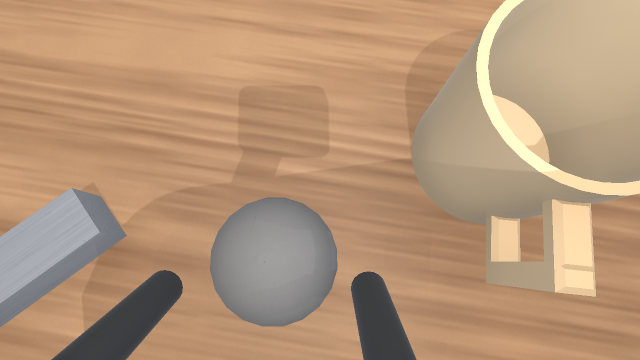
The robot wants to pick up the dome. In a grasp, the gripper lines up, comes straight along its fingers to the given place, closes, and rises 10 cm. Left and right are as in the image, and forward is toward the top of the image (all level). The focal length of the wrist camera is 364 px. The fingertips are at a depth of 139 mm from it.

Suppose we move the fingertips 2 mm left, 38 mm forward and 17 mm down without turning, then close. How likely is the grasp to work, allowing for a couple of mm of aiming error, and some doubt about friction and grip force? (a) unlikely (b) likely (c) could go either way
a
